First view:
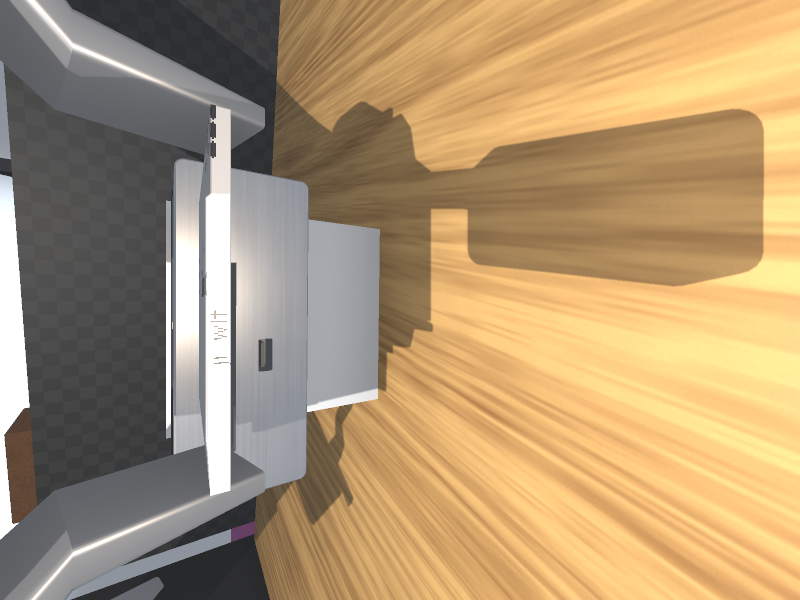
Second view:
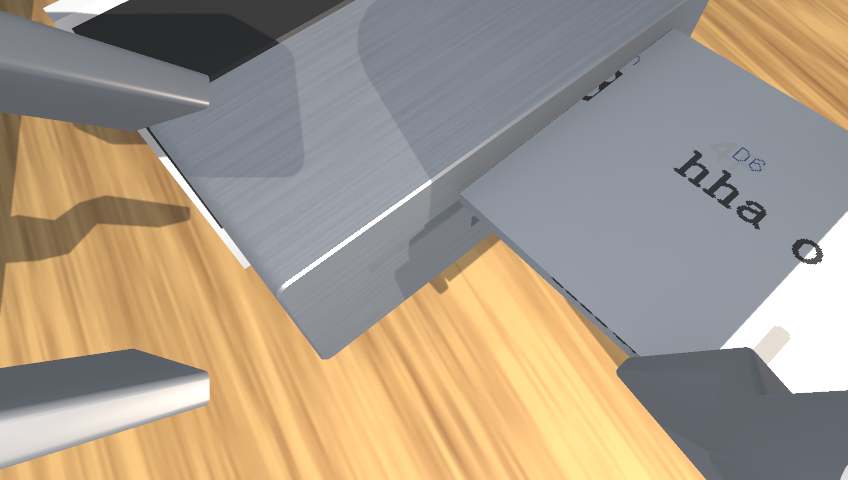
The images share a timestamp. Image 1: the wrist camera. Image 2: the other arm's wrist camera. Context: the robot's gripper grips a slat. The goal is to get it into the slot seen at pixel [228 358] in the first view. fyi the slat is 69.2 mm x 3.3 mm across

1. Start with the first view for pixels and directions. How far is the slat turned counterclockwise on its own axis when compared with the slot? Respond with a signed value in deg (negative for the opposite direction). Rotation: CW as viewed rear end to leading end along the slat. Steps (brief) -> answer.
Across its leading end, its midline runs from [204, 397] to [204, 202]
Matched to the slot, that would run from [204, 397] to [204, 202]
So it's rolled about 0°
Answer: 0

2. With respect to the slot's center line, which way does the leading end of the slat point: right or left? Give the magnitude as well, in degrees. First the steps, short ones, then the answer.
Leading end at [204, 300]
50 mm back along its center line: [213, 300]
If it were straight, that would be at [223, 305]
The difference has a component of 9.3 px left
At about 4.86 px/mm, that's 9.3 / 4.86 = 1.9 mm
Its rear end leans asin(1.9 / 50) = 2° that way, so its leading end points right
Answer: 2 degrees right

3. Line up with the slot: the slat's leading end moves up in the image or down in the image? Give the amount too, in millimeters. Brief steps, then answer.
Leading end at [204, 300], slot at [228, 358]
Gap along the axis ≈ 1.1 mm
Pushed straight in, it lands at [204, 299]
Its miss has a component of 59.5 px up in the image
Scale that way ≈ 2.74 px/mm
Offset = 59.5 / 2.74 = 21.7 mm
Answer: 21.7 mm down

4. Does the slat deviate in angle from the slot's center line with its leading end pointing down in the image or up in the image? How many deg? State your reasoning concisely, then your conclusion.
Leading end at [204, 300]
50 mm back along its center line: [213, 300]
If it were straight, that would be at [223, 305]
The difference has a component of 5.4 px up in the image
At about 4.32 px/mm, that's 5.4 / 4.32 = 1.2 mm
Its rear end leans asin(1.2 / 50) = 1° that way, so its leading end points down in the image
Answer: 1 degree down
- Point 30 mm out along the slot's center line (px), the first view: [243, 374]
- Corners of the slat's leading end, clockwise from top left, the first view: [199, 201], [209, 202], [209, 397], [199, 398]
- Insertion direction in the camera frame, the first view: [-0.56, -0.02, 0.83]
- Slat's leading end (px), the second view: [573, 108]
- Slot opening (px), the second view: [495, 177]
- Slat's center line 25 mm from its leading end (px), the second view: [666, 175]
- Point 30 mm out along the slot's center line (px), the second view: [595, 271]
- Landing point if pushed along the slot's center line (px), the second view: [569, 105]

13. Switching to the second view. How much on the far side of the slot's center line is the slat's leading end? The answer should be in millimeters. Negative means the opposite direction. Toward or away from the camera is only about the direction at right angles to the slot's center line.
5.2

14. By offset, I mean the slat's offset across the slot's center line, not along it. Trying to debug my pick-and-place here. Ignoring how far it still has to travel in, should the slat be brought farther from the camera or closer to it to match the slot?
Closer

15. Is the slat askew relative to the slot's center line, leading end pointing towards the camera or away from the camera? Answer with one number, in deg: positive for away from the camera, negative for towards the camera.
1

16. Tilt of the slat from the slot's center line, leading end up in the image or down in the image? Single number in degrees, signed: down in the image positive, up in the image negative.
2

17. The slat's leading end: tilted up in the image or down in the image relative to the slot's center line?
Down
